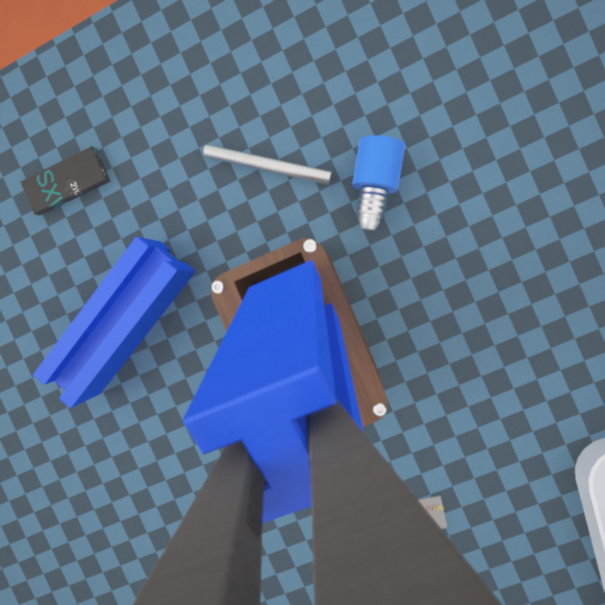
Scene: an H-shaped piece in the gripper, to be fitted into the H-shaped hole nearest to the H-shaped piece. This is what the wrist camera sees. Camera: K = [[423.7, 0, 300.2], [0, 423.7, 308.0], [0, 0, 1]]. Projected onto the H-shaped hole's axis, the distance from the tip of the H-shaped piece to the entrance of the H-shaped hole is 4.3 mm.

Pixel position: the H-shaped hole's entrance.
[281, 301]
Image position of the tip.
[294, 303]
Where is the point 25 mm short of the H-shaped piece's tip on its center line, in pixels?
[293, 320]
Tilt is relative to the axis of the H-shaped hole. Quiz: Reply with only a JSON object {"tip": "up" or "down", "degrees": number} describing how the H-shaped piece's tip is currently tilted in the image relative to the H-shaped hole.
{"tip": "up", "degrees": 14}
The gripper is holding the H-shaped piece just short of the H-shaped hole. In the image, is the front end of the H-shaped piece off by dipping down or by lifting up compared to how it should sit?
up
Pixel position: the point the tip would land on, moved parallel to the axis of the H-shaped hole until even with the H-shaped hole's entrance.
[295, 303]
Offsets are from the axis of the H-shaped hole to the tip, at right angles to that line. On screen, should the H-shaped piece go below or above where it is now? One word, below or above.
above
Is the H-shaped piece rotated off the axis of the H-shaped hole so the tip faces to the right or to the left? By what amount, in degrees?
5° left
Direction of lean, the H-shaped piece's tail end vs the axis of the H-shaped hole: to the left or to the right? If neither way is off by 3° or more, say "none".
Right
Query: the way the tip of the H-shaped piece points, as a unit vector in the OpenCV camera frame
[0.01, -0.31, 0.95]
